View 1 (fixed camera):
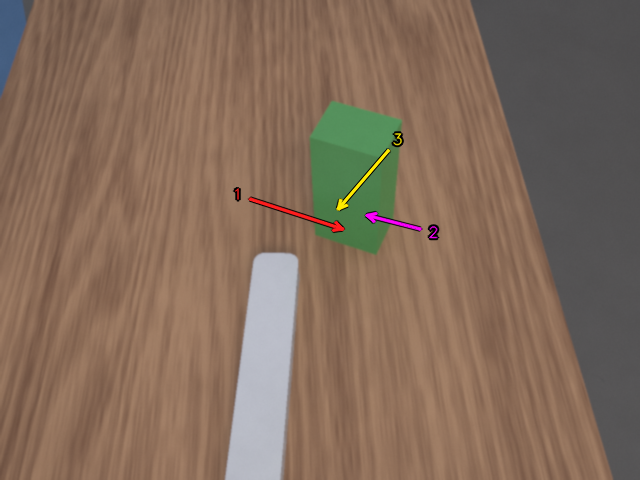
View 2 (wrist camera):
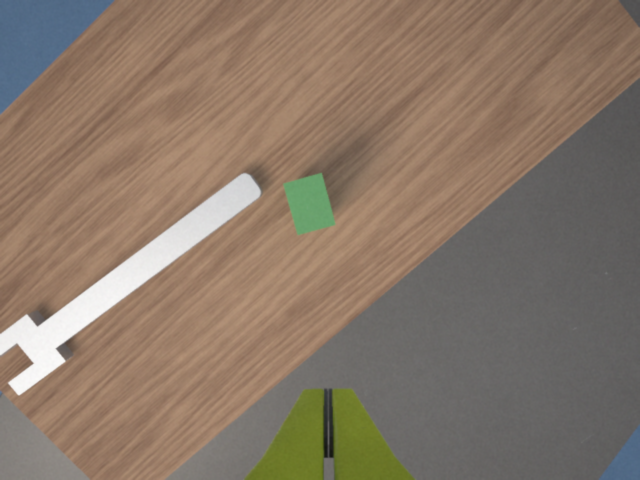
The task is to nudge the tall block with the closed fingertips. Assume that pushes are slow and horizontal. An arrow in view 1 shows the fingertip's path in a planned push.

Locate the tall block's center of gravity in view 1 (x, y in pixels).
(355, 181)
